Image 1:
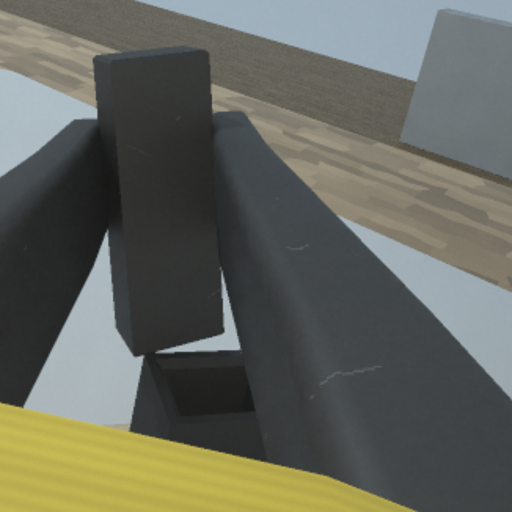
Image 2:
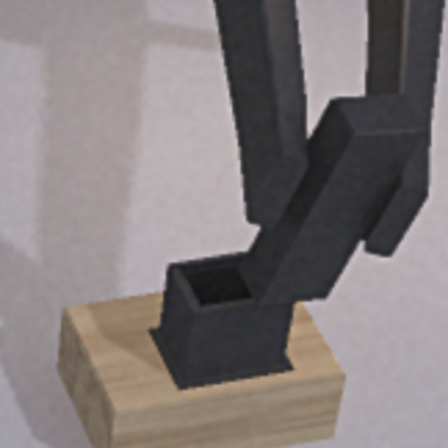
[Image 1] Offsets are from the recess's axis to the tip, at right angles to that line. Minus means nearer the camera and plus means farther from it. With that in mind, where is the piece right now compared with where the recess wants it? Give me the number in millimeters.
+5.2 mm
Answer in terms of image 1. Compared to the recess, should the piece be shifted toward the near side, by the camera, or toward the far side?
Toward the near side, 5.2 mm.
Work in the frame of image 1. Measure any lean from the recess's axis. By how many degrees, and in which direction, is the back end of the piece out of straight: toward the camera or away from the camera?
4°, away from the camera
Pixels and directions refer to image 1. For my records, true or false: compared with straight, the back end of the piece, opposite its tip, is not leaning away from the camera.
False
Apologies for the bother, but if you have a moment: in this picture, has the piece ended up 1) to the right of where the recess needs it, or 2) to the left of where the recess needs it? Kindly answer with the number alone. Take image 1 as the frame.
2
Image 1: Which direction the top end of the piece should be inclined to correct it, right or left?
It should be inclined to the right.
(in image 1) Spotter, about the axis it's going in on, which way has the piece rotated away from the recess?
Counterclockwise
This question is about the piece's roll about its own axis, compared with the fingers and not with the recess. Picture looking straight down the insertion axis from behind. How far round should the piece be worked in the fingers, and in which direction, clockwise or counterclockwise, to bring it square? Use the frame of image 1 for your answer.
24° clockwise
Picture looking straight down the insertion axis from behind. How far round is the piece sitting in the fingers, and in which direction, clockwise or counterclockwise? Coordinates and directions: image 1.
24° counterclockwise
